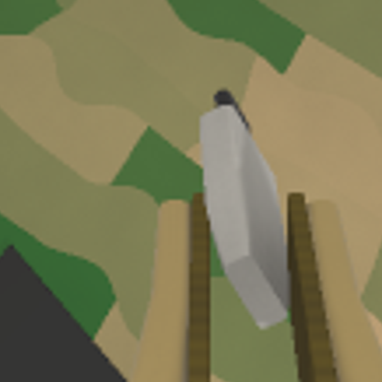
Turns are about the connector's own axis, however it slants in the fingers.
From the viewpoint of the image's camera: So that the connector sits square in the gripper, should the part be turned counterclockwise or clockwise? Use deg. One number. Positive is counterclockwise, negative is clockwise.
-27
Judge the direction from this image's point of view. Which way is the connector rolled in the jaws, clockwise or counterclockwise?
counterclockwise
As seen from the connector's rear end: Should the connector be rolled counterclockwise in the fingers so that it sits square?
no
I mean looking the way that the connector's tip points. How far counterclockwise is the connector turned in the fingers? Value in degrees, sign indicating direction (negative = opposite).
27
